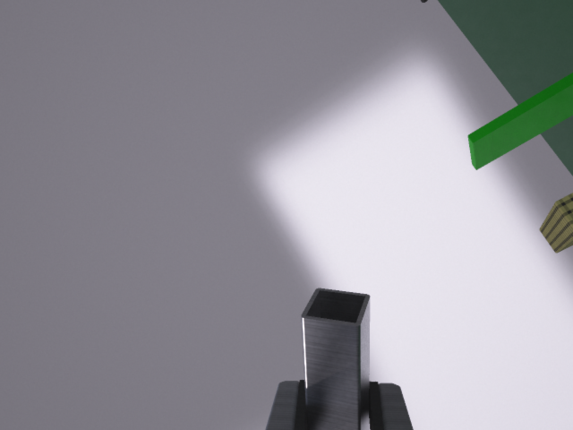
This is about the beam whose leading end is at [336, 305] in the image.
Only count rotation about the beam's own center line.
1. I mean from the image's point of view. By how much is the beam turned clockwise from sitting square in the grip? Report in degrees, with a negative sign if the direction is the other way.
14

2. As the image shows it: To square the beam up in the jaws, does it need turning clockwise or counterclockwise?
Counterclockwise
